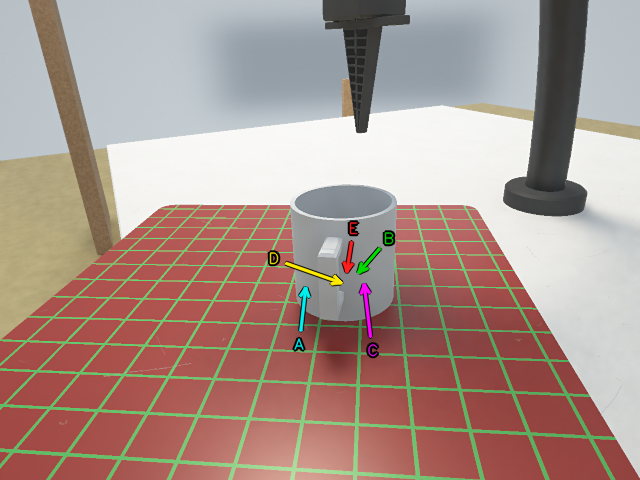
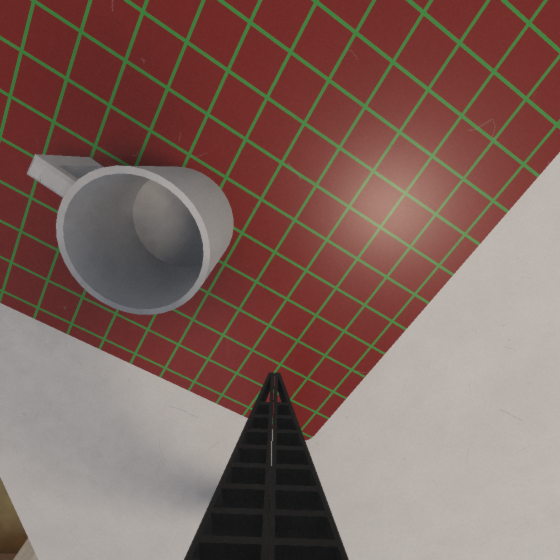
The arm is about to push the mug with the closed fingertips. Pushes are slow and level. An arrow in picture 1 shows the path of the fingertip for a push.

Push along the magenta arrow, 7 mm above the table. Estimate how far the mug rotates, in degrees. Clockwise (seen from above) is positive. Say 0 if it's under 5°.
-35
